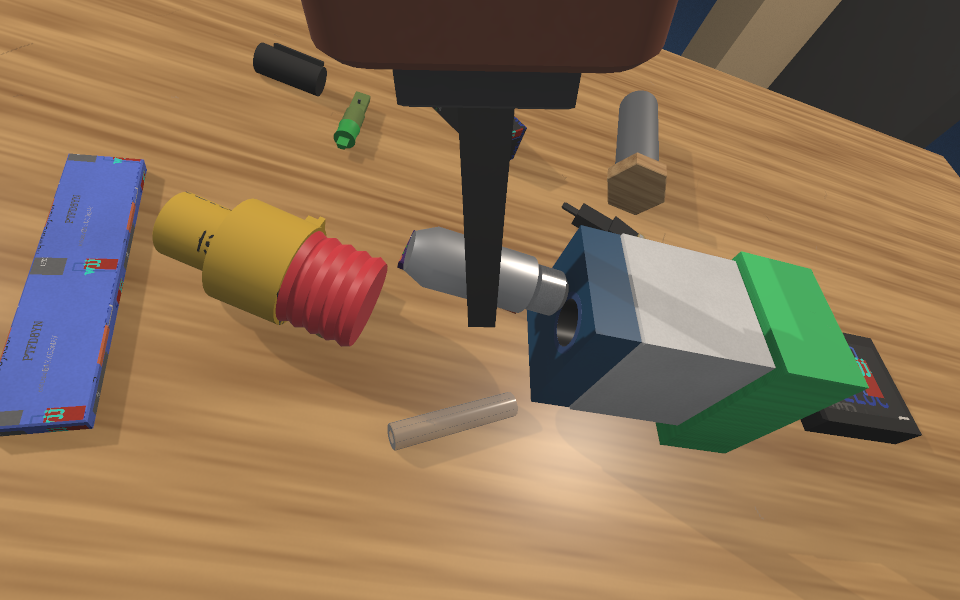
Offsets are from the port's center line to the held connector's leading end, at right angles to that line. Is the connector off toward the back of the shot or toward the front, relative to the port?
Toward the back

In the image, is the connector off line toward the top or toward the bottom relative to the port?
Toward the top

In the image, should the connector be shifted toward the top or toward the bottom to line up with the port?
Toward the bottom

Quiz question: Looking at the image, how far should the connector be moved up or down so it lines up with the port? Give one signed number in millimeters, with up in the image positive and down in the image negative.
-8.9 mm

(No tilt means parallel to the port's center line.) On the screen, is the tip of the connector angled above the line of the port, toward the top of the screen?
No

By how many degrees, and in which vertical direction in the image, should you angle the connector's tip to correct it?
4° up

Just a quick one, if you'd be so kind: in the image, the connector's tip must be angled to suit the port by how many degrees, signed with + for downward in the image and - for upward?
-4°

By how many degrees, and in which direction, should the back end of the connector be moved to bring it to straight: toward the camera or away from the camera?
4°, away from the camera

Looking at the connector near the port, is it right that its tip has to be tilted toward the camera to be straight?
Yes

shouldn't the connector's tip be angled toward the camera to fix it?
yes
